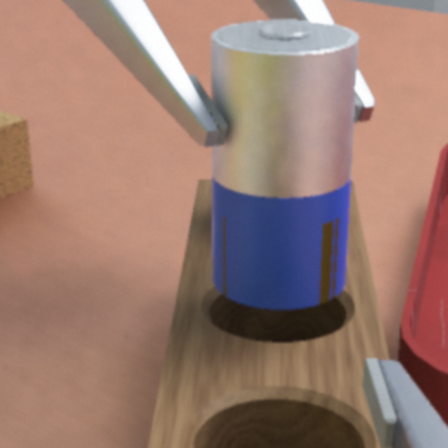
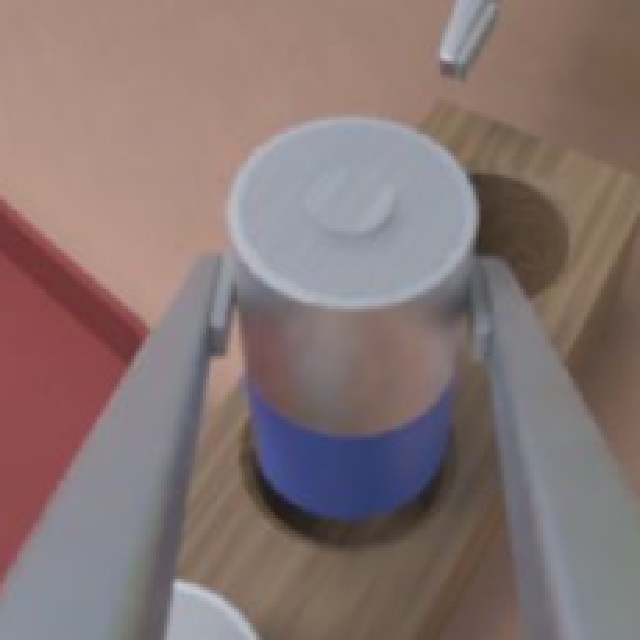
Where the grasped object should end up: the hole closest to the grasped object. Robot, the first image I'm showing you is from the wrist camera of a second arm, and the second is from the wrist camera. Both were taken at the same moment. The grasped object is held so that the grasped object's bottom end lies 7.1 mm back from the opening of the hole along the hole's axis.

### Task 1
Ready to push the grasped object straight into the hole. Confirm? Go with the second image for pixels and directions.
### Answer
Yes. It's lined up and straight, so push it straight in.
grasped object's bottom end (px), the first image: (278, 279)
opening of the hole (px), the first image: (277, 304)
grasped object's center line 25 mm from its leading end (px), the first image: (280, 185)
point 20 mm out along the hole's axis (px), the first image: (279, 231)
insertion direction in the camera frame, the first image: [0.01, 0.90, 0.43]
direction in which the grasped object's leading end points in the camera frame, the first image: [0.01, 0.90, 0.43]
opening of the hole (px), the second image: (348, 453)
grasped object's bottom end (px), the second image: (349, 433)
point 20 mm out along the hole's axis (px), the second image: (349, 395)
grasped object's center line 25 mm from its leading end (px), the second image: (350, 354)
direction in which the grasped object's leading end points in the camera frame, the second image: [-0.03, 0.68, 0.73]
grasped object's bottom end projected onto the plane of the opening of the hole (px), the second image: (348, 452)
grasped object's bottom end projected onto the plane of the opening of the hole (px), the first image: (278, 304)

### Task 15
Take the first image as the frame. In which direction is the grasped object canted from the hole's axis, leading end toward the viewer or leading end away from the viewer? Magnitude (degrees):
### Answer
0°
